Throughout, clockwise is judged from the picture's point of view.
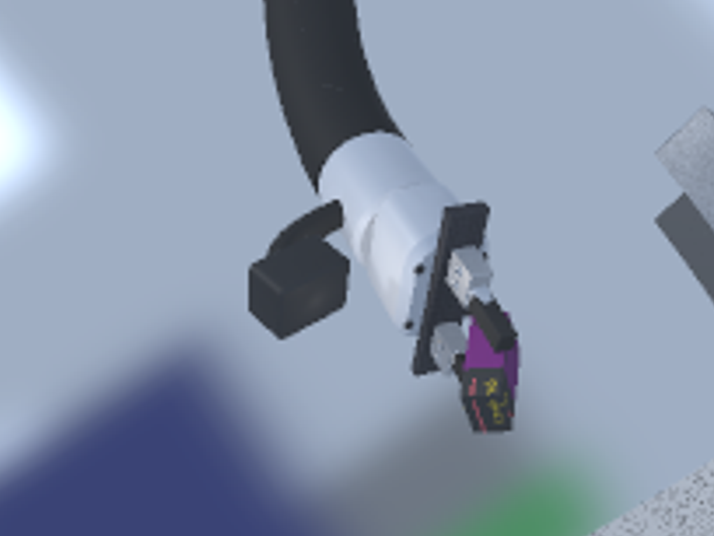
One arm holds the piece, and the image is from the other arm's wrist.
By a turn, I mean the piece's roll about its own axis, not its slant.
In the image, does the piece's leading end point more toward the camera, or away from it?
toward
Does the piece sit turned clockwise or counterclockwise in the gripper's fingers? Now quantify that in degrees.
counterclockwise, 26°
